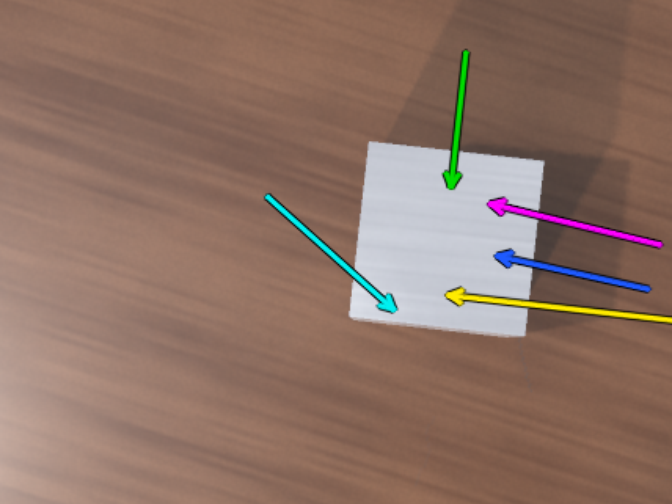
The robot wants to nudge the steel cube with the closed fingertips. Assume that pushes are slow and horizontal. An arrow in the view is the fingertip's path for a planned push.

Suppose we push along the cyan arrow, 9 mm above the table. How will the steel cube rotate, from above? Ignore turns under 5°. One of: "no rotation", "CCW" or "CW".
CCW
